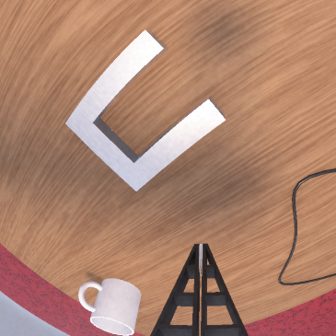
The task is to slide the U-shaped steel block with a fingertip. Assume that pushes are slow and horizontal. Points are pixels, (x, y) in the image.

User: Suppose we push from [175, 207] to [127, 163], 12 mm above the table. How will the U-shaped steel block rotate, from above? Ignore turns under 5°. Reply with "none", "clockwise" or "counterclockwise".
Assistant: clockwise
